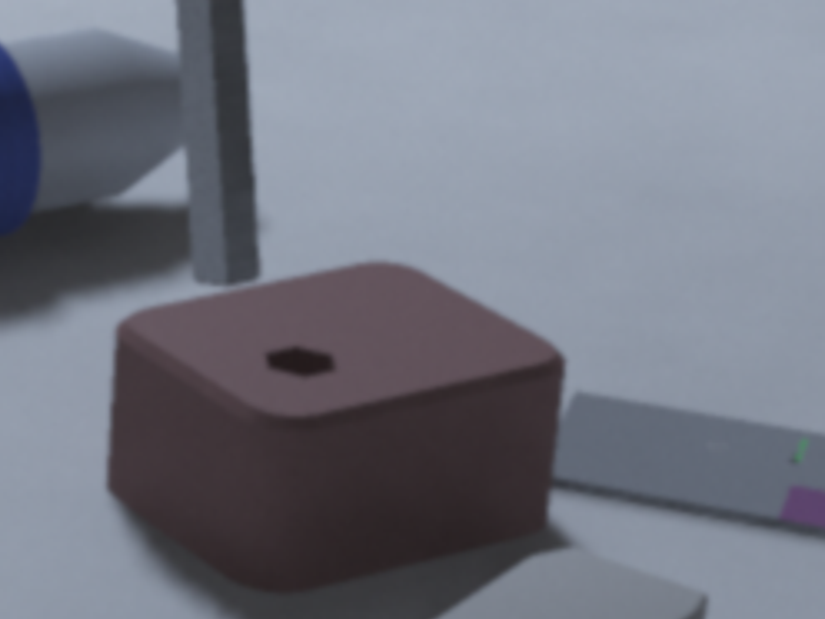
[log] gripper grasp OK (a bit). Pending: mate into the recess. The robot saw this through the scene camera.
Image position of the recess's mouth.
[300, 361]

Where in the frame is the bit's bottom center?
[227, 277]

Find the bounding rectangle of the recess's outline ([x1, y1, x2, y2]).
[264, 346, 336, 377]

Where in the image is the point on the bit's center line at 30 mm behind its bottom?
[211, 28]

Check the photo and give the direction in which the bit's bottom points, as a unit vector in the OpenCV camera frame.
[0.12, 0.95, 0.30]

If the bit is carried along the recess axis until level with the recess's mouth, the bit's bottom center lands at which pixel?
[219, 380]

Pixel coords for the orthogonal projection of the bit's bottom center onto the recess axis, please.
[309, 259]

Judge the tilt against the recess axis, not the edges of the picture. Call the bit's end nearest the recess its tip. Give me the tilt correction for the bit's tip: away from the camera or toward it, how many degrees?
Away from the camera, 5°

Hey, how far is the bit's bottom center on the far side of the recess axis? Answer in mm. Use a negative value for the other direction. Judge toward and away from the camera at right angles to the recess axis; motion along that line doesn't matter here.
-7
